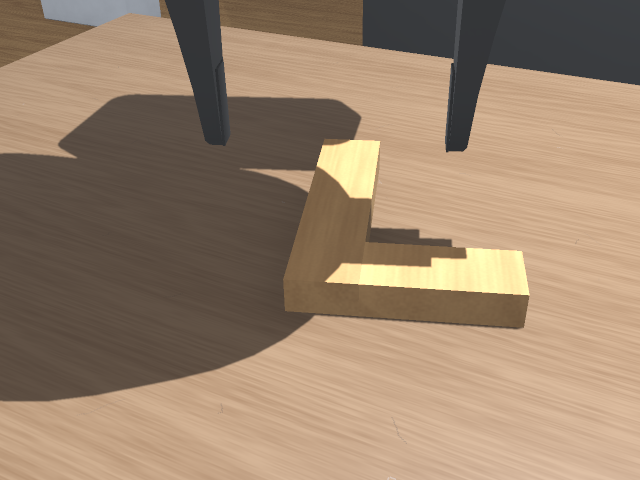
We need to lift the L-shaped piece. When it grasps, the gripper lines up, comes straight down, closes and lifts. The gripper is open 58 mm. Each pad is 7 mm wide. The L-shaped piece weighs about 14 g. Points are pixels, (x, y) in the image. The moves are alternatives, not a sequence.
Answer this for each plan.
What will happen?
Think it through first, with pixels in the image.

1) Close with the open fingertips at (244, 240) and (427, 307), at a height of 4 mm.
Way in: a finger hits the L-shaped piece at (436, 285).
Answer: A finger hits the L-shaped piece on the way in.

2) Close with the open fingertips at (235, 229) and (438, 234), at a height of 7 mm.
Way in: clear.
The fingers overlap it by 3 mm from their tips.
Width at the pads: 18 mm
Once gripped, the pads press on it head-on.
Weight: about 14 g
Center of mass: (370, 235), 10 mm horizontally from the middle of where it's gripped
The pads can hold that.
Answer: It's held firmly, and lifts cleanly.

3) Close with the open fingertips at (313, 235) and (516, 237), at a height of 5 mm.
Way in: a finger hits the L-shaped piece at (312, 214).
Answer: A finger hits the L-shaped piece on the way in.

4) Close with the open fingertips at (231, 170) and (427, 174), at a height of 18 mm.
Way in: clear.
Between the pads: nothing. They close 8 mm short of it.
Answer: The fingers miss it, and close on air.
